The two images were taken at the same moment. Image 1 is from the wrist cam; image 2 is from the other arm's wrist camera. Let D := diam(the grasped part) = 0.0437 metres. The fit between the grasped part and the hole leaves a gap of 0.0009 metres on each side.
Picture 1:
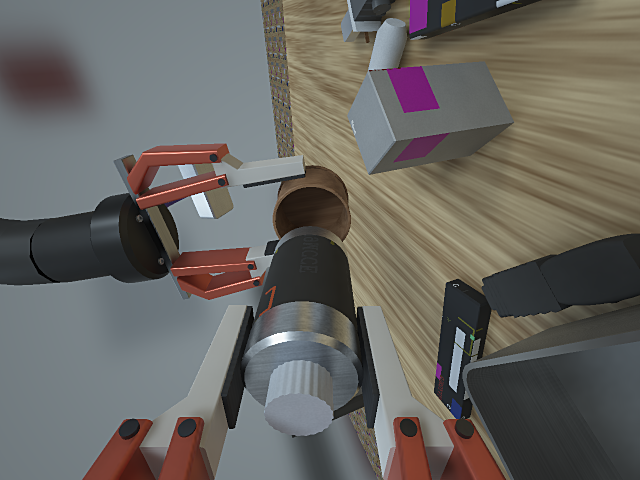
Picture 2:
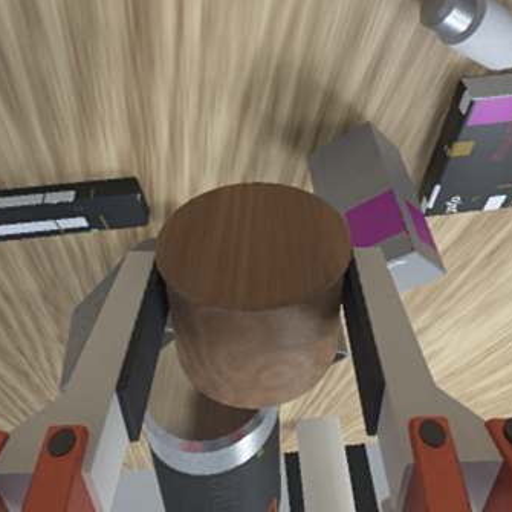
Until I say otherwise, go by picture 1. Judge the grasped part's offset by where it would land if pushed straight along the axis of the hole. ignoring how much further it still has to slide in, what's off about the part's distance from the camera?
it's too far
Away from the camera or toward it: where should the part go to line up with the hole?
Toward it
